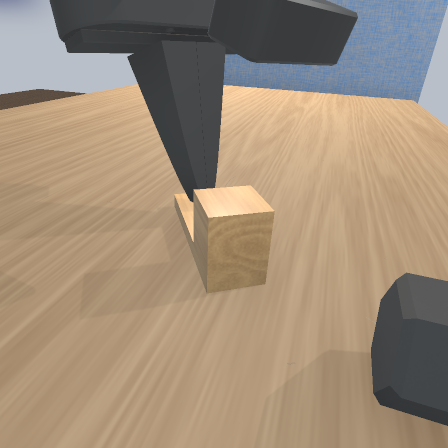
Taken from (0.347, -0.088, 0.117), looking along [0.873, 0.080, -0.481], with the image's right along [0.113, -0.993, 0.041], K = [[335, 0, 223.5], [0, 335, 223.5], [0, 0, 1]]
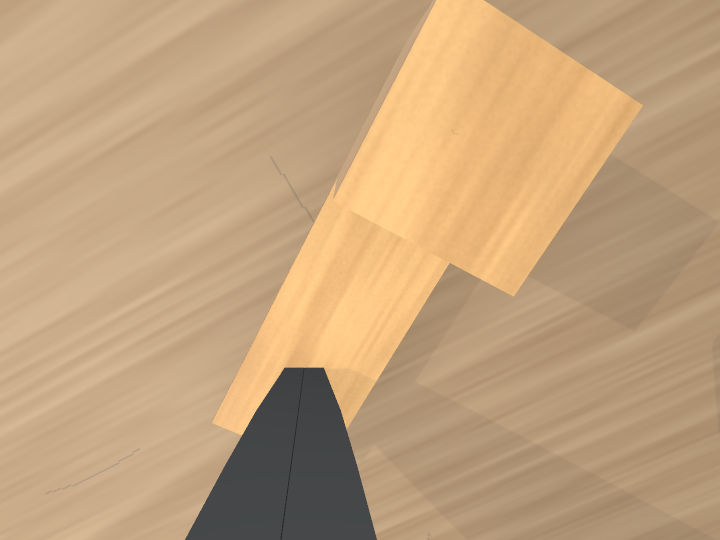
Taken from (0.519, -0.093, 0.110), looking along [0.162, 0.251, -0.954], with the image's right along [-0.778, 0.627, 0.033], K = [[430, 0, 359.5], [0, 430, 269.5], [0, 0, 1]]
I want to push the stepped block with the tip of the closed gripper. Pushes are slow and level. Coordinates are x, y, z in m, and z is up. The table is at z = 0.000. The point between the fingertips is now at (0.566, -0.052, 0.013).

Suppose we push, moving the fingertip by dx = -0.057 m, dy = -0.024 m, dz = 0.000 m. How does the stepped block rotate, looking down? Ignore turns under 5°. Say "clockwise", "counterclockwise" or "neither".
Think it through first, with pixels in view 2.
The push goes from (306, 385) to (429, 167).
In view 2, it goes mostly up.
The center of mass is at (399, 224).
The push's line passes through the center of mass.
Pushing up, through the center of mass, slides it with almost no turn.
Answer: neither

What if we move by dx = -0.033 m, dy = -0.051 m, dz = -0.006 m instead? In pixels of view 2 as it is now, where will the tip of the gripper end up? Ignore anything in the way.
(270, 137)
